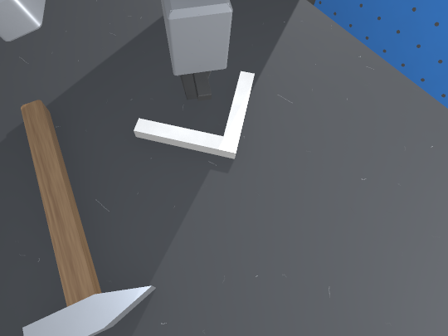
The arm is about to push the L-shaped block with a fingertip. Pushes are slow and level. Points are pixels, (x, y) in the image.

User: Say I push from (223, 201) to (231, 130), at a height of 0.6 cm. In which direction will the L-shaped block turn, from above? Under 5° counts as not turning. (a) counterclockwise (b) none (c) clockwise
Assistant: a
